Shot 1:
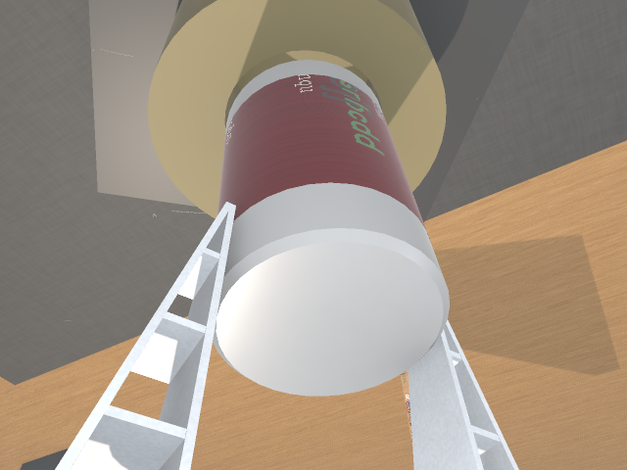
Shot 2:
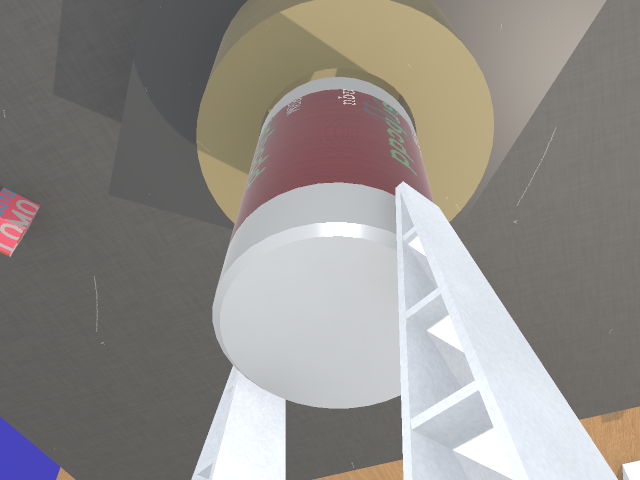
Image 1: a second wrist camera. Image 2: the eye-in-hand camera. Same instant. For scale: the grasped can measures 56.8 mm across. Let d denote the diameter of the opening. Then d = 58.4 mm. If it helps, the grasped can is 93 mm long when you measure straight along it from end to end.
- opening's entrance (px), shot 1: x=304, y=125
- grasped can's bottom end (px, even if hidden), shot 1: x=305, y=134
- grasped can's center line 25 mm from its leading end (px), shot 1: x=310, y=171
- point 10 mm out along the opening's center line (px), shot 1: x=304, y=140
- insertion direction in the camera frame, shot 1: [-0.03, -0.68, 0.73]
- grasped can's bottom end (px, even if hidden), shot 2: x=337, y=152
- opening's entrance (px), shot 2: x=337, y=145
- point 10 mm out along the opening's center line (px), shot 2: x=339, y=158
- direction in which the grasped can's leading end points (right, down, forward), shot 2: [0.03, -0.57, 0.82]
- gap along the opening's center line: 6.4 mm
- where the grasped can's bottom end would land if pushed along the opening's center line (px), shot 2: x=336, y=144
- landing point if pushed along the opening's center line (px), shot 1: x=305, y=124
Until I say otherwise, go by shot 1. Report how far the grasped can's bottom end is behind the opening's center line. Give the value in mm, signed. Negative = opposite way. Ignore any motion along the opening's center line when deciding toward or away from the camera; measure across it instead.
-0.5
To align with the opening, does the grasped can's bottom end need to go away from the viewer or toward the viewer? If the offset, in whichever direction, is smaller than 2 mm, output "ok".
ok
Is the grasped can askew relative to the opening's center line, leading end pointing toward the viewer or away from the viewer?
away
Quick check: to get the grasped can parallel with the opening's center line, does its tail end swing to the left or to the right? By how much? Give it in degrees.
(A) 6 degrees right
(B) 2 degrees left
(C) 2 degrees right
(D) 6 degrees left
B
